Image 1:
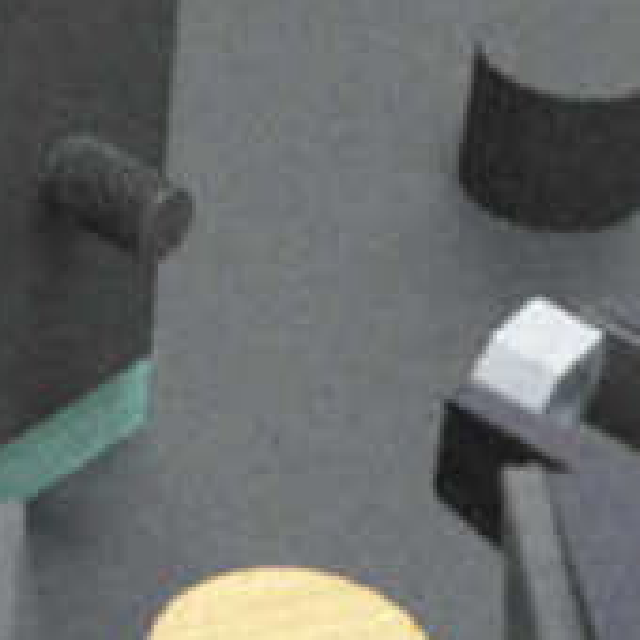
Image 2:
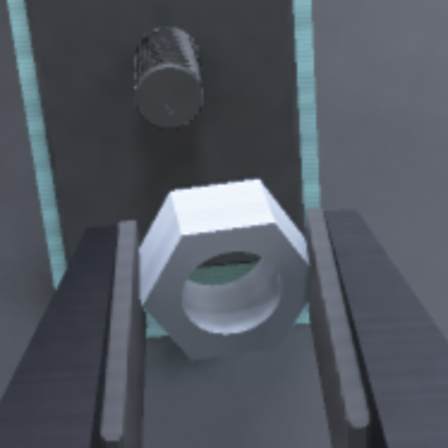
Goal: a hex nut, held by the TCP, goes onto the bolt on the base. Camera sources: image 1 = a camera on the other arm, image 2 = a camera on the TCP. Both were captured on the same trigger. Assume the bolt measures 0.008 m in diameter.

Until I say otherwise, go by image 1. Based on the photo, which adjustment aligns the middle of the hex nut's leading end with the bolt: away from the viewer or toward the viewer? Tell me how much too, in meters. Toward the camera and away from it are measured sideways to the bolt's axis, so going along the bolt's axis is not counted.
0.0024 m toward

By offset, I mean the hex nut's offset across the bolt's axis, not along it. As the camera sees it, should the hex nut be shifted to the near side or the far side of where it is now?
the near side
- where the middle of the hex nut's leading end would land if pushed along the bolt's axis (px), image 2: [200, 90]
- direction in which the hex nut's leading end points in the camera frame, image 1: [-0.79, -0.49, 0.37]
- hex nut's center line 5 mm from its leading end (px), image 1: [545, 401]
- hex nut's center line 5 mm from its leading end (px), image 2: [228, 280]
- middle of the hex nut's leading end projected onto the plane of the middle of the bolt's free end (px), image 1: [193, 207]

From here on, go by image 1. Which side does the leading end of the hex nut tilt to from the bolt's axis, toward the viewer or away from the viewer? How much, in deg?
8° toward

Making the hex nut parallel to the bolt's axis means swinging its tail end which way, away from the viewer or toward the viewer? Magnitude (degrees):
8° toward
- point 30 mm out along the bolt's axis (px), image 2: [175, 228]
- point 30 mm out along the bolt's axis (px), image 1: [425, 370]
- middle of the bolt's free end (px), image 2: [169, 98]
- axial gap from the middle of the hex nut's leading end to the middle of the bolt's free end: 0.0349 m
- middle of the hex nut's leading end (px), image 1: [496, 373]

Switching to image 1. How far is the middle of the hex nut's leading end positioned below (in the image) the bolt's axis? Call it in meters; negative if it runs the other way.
-0.0027

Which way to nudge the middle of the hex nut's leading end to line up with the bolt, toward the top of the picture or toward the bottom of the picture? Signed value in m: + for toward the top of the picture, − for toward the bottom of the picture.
-0.0027
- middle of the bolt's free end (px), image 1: [167, 226]
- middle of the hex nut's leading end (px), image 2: [217, 246]

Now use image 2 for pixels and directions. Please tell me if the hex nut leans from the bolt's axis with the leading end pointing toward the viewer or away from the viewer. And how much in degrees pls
6° toward

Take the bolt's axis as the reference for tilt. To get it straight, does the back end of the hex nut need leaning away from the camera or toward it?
Toward the camera
